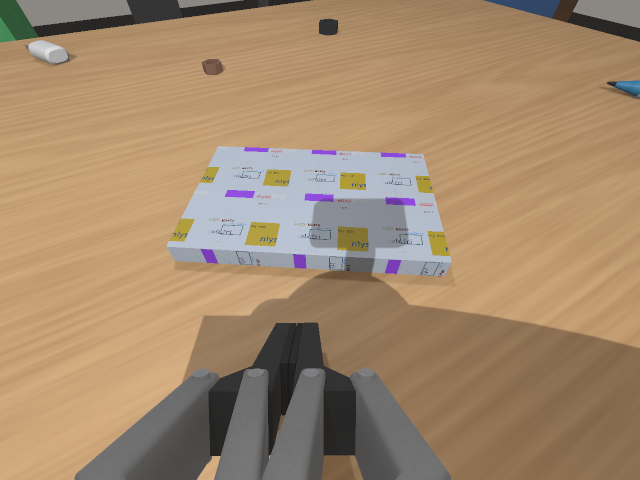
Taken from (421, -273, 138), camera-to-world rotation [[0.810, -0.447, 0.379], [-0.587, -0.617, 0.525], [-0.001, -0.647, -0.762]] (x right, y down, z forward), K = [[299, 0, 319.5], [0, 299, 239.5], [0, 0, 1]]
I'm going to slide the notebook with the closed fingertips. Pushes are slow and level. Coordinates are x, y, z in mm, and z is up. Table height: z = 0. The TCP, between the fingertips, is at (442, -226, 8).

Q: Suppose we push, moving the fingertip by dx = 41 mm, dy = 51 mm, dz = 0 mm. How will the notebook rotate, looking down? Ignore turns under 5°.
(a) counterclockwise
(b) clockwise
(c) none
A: c
